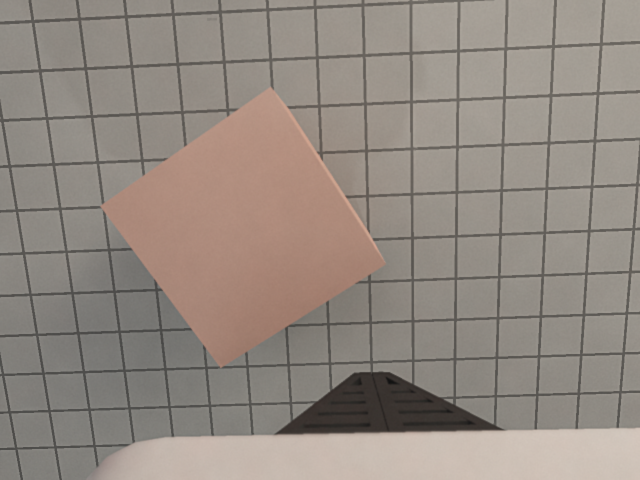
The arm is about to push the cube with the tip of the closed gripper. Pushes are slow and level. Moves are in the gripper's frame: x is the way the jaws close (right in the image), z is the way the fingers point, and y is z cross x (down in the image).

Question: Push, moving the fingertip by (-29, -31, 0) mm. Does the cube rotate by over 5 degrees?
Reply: Yes

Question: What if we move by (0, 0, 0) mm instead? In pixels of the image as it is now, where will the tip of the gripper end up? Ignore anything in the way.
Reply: (371, 400)
